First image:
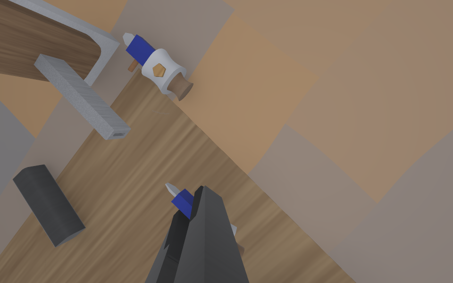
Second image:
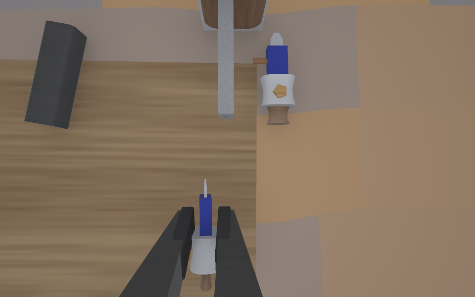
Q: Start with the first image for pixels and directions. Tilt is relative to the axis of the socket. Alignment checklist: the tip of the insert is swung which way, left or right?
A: left
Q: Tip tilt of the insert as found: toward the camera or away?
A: As found, the tip is tilted 3° toward the camera.
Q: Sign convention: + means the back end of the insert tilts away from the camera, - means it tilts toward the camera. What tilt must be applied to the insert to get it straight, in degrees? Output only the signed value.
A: -3
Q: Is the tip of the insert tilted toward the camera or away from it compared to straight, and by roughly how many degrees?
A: Toward the camera, 3°
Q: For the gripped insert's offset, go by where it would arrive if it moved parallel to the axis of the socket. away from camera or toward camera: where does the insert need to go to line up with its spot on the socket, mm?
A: toward camera, 20.8 mm
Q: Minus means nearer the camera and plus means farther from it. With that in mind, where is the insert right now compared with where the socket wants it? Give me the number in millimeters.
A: +20.8 mm
